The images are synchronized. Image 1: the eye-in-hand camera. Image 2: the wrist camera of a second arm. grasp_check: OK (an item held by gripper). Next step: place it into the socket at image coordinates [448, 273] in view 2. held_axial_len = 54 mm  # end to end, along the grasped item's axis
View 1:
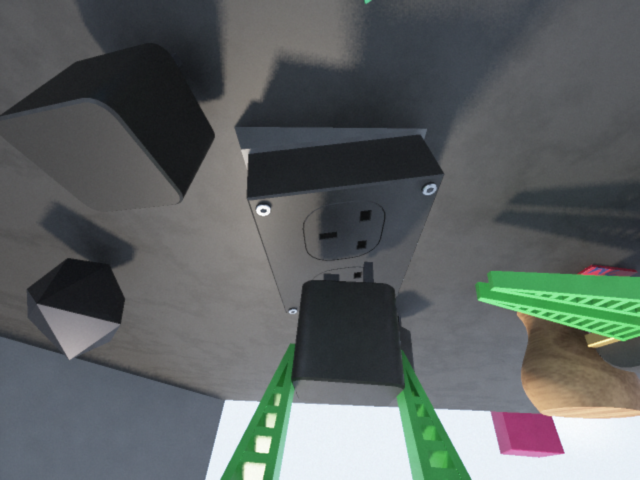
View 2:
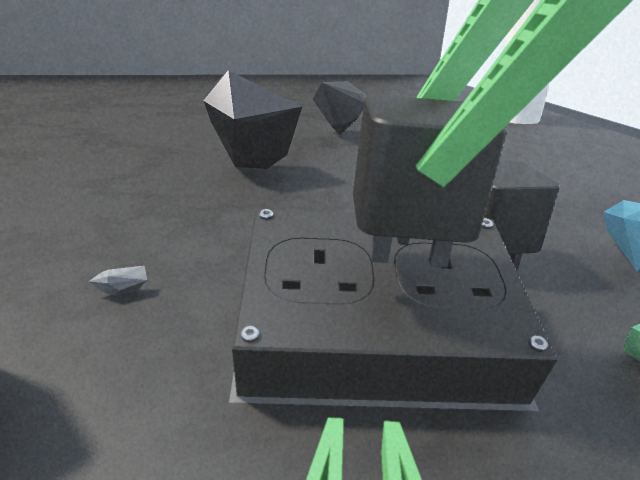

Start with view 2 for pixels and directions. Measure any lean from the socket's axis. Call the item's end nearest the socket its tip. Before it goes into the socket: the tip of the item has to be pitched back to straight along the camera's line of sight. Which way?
Away from the lens

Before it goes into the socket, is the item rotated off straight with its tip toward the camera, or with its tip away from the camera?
It's rotated with its tip toward the camera.

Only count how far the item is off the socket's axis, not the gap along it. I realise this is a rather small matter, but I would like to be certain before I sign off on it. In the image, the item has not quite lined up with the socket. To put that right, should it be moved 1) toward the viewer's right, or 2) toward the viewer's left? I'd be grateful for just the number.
1

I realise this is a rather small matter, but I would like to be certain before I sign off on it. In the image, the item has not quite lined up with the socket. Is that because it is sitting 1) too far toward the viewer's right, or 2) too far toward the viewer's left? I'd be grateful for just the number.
2

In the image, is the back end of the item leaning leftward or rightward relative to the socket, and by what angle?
Leftward, 2.3°

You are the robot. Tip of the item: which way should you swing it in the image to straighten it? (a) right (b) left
b

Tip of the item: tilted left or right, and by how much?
Right by 2.3°
